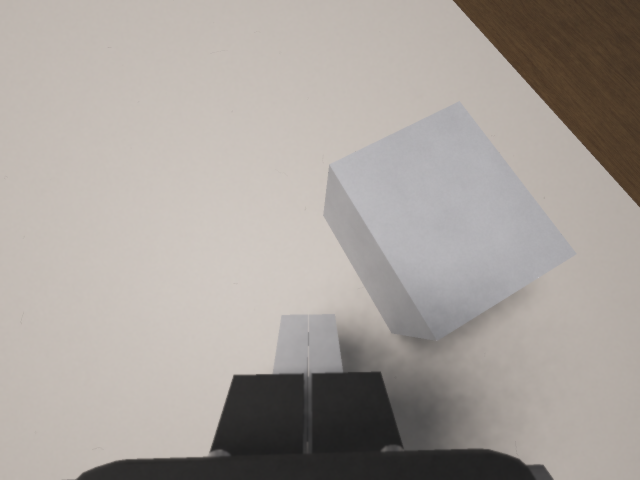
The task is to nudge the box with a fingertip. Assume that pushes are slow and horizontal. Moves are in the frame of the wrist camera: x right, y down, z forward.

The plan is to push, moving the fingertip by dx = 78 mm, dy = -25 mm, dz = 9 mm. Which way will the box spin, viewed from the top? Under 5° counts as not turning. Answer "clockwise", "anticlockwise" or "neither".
anticlockwise

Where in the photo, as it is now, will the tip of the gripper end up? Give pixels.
(477, 262)

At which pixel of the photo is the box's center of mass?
(421, 230)

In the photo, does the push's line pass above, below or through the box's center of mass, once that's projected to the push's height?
Below it
